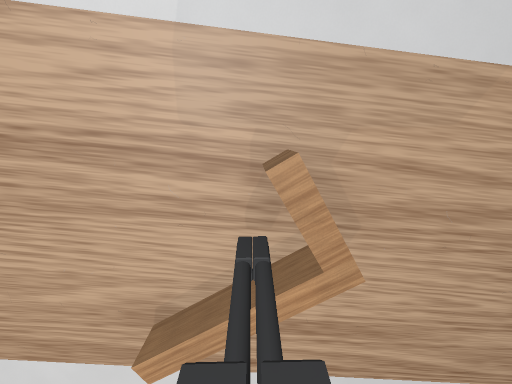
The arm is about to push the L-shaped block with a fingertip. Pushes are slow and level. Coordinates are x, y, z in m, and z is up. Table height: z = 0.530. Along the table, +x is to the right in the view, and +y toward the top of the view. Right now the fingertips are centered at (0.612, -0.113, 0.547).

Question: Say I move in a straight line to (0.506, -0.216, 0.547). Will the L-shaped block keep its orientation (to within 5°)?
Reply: Yes.

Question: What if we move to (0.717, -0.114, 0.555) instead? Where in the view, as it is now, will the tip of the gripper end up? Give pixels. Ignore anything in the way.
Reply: (444, 254)

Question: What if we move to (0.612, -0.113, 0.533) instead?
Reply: (252, 235)
